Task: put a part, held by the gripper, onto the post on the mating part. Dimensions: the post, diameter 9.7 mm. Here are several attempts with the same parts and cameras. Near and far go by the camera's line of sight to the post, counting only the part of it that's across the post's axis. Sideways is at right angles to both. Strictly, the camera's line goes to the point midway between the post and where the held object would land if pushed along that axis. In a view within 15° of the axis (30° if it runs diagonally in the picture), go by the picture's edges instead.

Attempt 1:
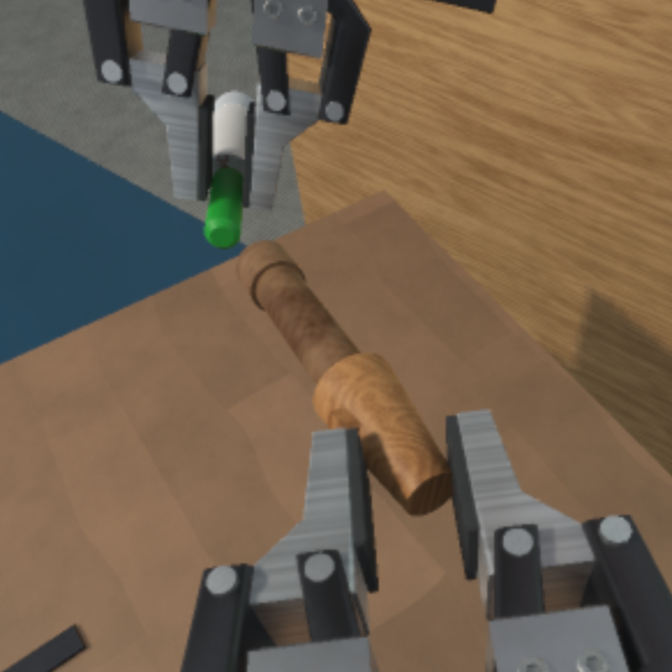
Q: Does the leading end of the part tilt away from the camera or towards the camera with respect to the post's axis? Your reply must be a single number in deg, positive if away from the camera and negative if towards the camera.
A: 7

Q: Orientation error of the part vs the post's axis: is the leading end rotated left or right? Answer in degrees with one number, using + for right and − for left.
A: -21

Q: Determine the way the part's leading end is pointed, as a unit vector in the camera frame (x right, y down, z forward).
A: [-0.49, -0.64, 0.60]

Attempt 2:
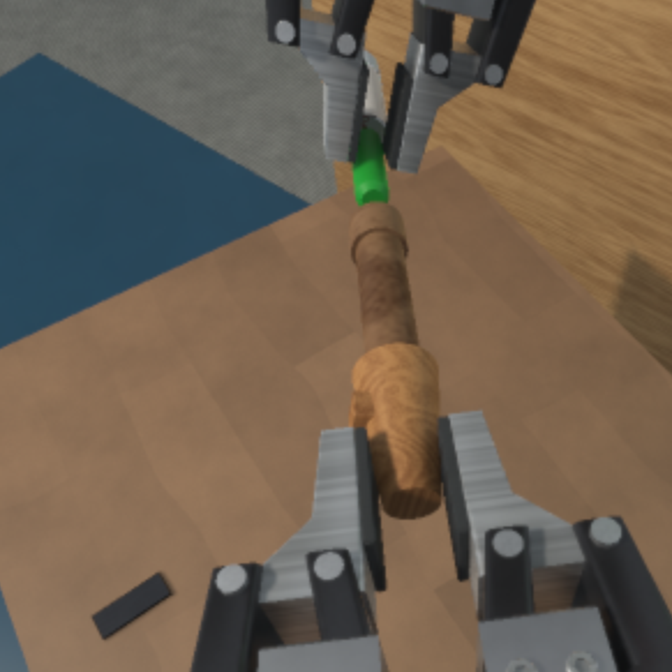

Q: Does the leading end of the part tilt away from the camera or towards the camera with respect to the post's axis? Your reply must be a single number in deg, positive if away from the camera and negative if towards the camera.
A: 0

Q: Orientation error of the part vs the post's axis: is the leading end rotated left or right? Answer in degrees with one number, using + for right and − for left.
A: 0

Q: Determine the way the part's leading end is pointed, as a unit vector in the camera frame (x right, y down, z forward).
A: [-0.10, -0.78, 0.62]

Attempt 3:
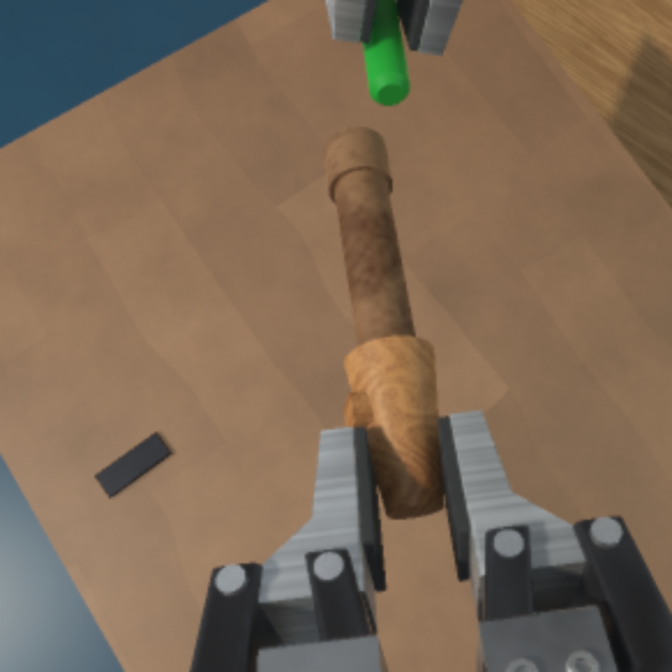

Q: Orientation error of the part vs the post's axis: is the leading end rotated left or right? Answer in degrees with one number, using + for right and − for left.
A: -2

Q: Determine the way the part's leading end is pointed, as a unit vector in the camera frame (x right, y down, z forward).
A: [-0.16, -0.93, 0.33]

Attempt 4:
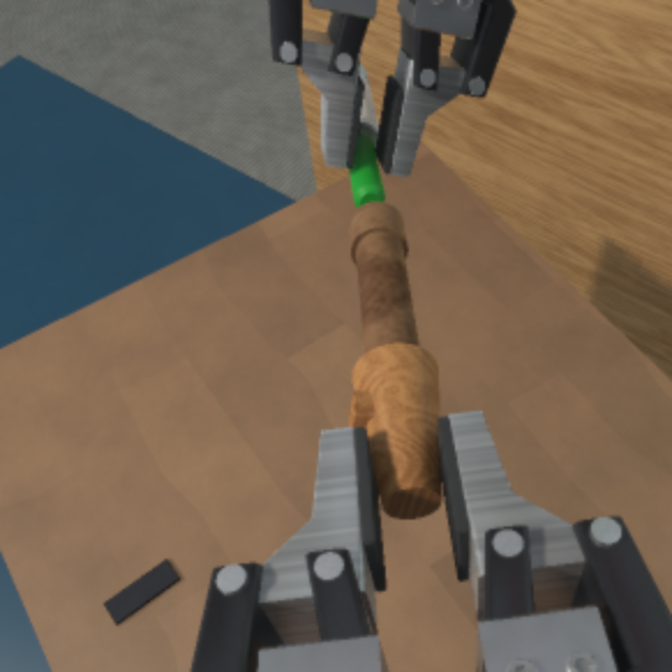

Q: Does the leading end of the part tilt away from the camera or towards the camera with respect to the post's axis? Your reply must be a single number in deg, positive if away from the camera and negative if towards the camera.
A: 1

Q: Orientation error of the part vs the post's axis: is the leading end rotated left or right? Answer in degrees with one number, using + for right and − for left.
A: 2

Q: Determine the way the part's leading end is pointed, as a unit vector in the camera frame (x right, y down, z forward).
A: [-0.10, -0.78, 0.62]

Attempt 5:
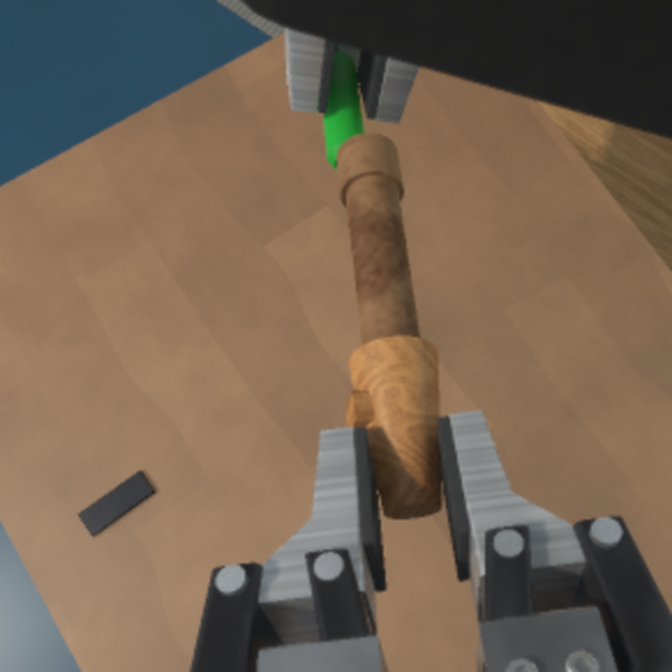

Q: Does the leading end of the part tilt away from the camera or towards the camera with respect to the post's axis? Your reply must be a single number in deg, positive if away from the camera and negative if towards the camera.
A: 0

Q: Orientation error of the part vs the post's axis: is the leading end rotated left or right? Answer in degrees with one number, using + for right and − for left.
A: 0

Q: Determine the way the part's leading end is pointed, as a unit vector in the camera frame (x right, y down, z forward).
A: [-0.12, -0.92, 0.36]

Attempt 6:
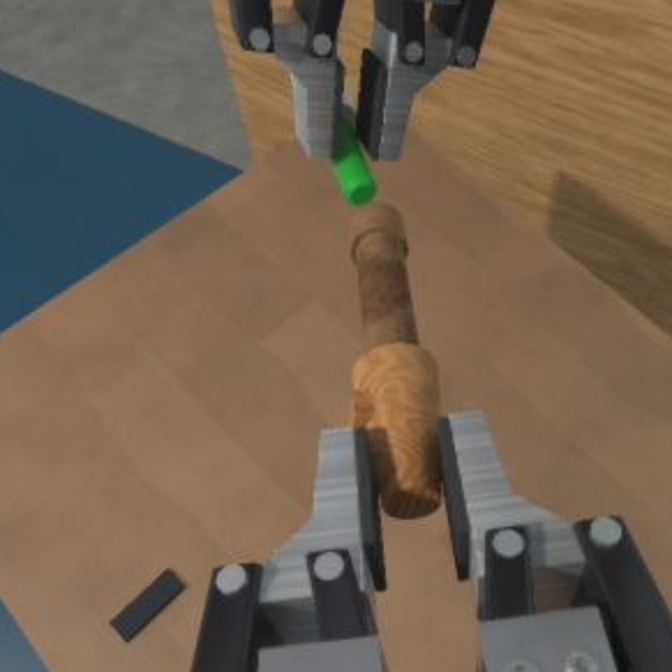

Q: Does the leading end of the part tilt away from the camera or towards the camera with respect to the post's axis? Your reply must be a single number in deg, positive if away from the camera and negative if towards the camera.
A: 8

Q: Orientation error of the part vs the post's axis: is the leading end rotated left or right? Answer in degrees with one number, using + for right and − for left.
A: 8

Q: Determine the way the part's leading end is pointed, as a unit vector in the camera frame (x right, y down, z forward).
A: [-0.10, -0.78, 0.62]

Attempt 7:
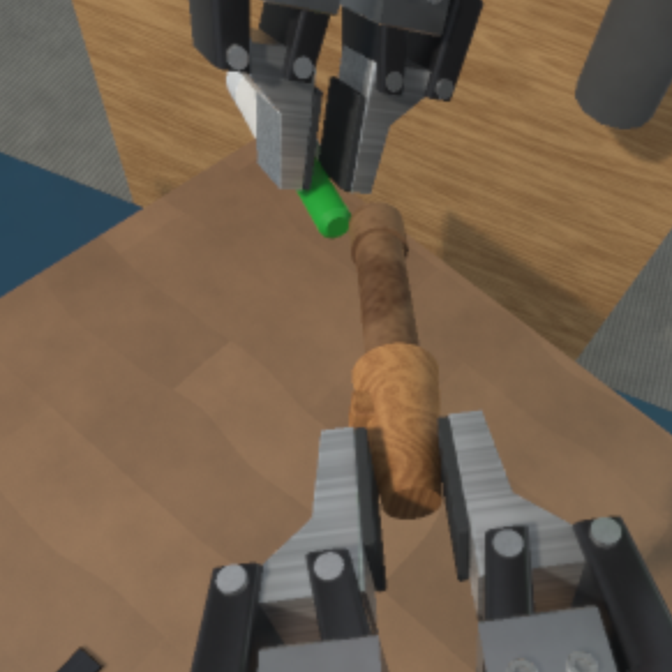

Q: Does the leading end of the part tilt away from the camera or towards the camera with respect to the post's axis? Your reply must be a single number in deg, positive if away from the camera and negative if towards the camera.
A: 11

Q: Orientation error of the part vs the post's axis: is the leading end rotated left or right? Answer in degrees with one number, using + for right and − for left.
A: 15

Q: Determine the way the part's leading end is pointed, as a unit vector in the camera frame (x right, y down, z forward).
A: [-0.10, -0.78, 0.62]

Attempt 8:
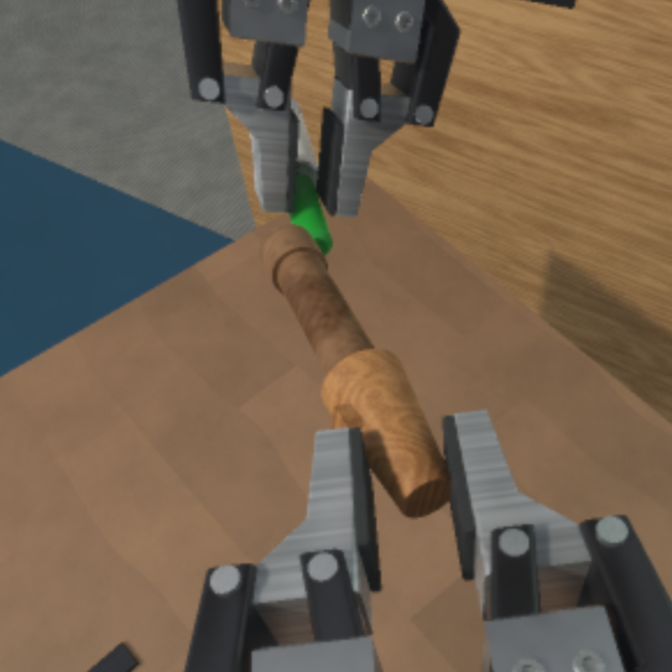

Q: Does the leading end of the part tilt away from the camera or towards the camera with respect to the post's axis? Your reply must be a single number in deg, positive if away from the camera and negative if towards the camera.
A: 0

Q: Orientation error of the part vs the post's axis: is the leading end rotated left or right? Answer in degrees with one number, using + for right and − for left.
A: -10

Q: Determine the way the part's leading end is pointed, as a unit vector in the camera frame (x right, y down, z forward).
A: [-0.41, -0.69, 0.60]
